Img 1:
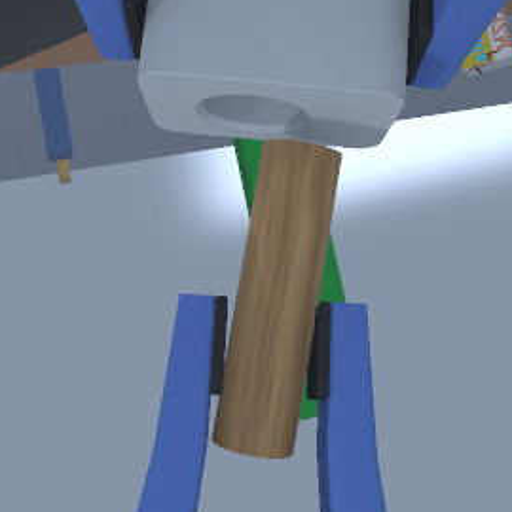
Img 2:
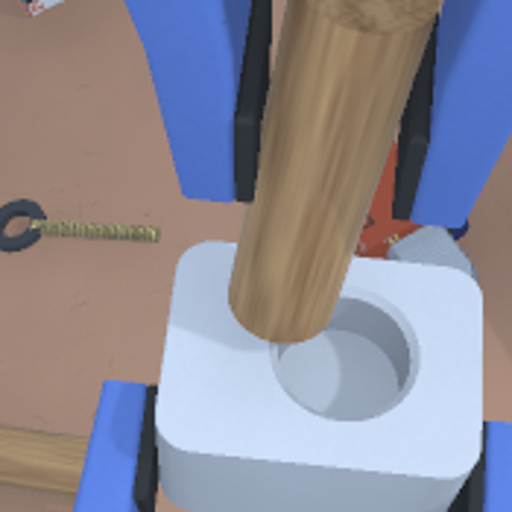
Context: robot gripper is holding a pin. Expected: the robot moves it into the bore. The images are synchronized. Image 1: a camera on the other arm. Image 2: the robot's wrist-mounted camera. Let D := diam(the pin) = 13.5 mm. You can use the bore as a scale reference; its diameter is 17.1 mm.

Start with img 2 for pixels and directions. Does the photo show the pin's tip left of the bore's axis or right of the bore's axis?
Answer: left
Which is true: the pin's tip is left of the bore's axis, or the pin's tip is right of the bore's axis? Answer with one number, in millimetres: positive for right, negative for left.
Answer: -9.2
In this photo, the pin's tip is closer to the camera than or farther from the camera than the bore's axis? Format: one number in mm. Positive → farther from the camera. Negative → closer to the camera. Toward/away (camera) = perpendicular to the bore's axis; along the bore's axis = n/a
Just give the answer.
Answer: 3.8
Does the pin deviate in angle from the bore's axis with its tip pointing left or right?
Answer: left
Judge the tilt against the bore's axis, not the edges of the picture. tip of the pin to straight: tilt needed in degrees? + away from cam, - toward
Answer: +7°
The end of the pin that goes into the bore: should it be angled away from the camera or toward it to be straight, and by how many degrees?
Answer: Away from the camera, 7°
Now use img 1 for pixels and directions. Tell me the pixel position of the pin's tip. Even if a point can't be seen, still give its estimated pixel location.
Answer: x=302, y=148
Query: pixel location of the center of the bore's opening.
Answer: x=253, y=115
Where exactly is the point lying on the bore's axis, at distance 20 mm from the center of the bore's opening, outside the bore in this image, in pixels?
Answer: x=241, y=235
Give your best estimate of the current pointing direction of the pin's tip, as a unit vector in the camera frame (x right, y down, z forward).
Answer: [0.17, -0.98, 0.10]
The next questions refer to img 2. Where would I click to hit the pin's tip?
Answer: x=281, y=298
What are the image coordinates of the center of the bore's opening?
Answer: x=345, y=351
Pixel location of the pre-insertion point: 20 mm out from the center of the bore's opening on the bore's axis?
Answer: x=366, y=272
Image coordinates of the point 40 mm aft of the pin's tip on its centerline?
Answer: x=346, y=61
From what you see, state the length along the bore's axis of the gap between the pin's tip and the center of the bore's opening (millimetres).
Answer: 3.6 mm
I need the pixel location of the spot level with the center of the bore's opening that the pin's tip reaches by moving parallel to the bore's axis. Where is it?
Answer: x=279, y=312
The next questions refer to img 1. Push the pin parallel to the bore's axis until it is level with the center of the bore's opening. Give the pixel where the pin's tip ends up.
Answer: x=304, y=128
